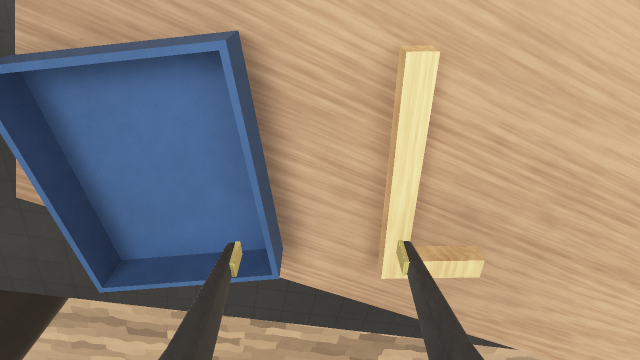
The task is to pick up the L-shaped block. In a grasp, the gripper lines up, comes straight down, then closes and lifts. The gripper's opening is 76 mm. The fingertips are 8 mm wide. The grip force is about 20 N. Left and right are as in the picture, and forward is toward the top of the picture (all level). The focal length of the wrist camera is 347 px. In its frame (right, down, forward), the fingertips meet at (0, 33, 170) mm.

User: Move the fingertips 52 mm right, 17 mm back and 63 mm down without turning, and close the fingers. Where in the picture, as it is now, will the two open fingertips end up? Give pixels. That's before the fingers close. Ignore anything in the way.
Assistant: (339, 201) and (452, 200)

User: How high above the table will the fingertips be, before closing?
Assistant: 4 mm

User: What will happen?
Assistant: It's held firmly, and lifts cleanly.
